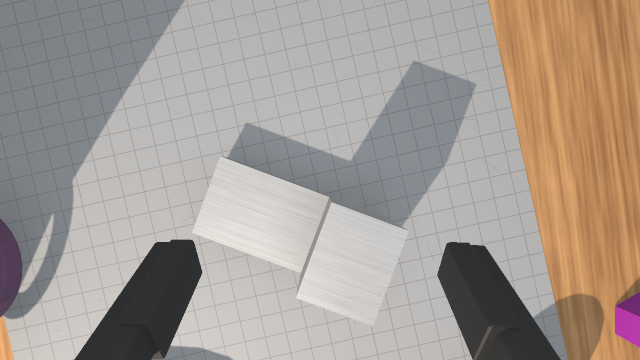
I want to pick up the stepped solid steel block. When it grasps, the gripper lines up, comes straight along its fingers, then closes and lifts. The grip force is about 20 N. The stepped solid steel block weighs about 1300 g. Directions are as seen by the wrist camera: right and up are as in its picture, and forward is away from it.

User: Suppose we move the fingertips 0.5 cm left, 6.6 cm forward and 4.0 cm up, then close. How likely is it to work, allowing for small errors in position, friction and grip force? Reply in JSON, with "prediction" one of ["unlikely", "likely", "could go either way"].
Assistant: {"prediction": "unlikely"}
